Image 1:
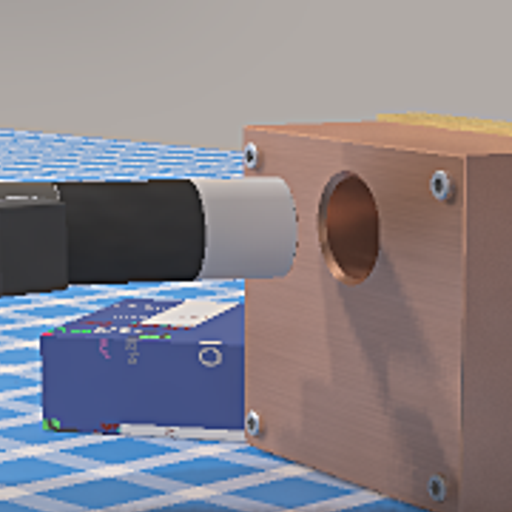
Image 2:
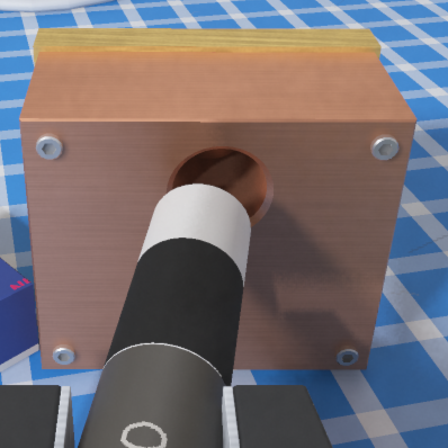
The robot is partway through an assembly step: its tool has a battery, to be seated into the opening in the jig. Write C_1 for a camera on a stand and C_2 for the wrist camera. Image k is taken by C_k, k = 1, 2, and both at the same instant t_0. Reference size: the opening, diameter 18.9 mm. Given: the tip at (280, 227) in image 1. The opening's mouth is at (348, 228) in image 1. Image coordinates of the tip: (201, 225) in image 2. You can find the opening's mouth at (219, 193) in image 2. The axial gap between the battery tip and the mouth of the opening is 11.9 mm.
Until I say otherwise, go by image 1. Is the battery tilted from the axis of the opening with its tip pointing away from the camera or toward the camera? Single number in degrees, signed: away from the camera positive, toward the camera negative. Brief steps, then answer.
If it were straight, the battery would be seen about 59° from end-on
It's seen about 69° from end-on
Its back end leans 69 - 59 = 10° away from the camera, so its tip points toward the camera
So: -10
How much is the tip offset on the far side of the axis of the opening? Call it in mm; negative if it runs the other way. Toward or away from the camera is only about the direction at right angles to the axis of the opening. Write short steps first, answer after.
Image 1: tip at (280, 227), opening at (348, 228)
Image 2: tip at (201, 225), opening at (219, 193)
Let g be the gap along the axis, d the offset away from image 1's camera, and s the offset downward in image 1
s ≈ -1.0 mm
In image 1 it looks 12.3 mm out along the axis: 0.84 g + 0.54 d = 12.3
In image 2 it looks -4.3 mm across the axis (right is positive): -1.0 d - 0.03 s = -4.3
Solving: g = 11.9 mm, d = 4.3 mm
So: +4.3
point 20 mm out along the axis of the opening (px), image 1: (254, 235)
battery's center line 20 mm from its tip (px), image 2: (186, 292)
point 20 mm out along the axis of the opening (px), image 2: (228, 253)
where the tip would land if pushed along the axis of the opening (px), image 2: (197, 191)
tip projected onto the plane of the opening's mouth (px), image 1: (335, 223)
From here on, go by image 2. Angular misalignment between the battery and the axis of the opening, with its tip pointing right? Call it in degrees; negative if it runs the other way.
+10
